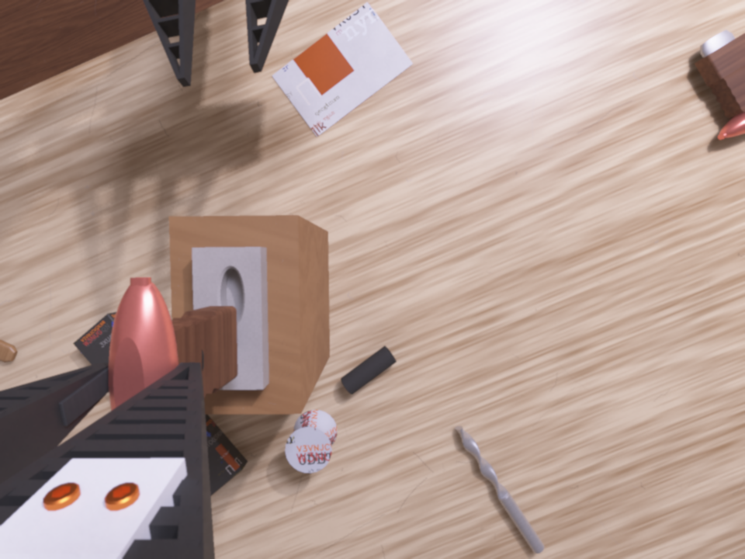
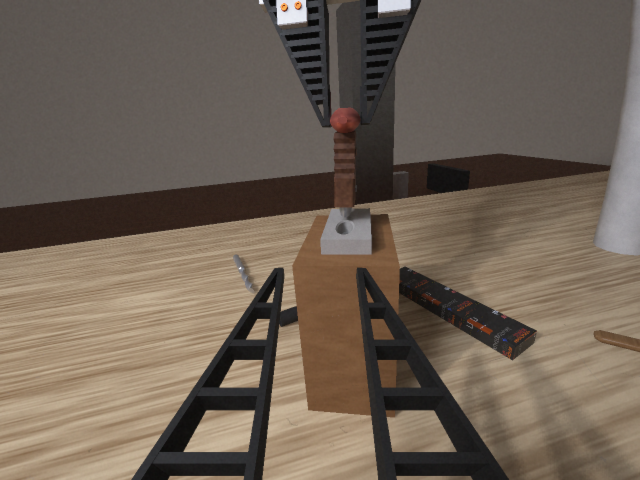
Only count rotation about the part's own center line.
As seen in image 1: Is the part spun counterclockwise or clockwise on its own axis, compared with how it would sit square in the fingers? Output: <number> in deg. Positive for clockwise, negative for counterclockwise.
0
